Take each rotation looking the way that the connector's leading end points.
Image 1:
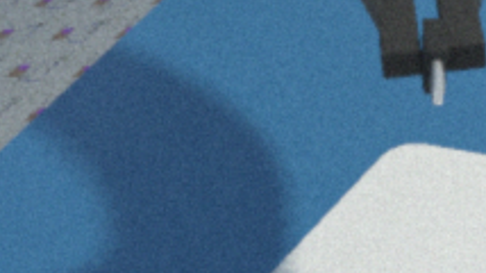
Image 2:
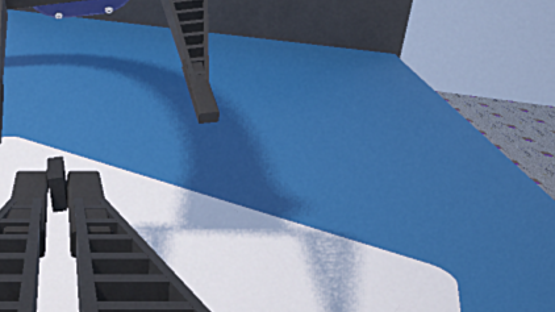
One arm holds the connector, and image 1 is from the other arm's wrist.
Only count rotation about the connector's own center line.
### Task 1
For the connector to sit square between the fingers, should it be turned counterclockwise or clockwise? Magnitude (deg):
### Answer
clockwise, 8°
